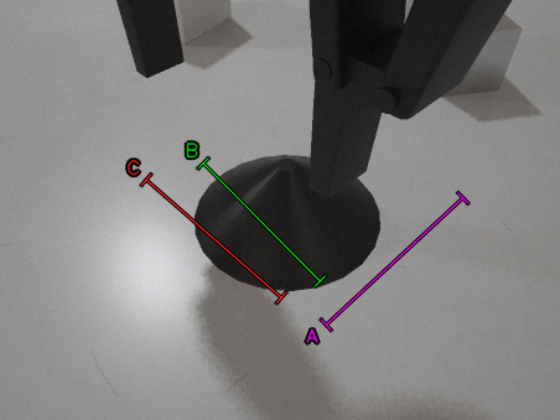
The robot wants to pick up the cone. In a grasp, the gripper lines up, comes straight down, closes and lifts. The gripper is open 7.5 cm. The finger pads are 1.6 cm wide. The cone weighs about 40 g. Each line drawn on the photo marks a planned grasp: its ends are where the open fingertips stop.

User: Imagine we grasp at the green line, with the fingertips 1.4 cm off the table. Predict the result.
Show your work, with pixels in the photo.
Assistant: Open fingertips: (203, 163) and (320, 281)
Way in: clear.
The fingers overlap it by 0.7 cm from their tips.
They meet a corner or a slope.
That's too steep for friction to hold.
Answer: It slips out of the fingers as they lift.
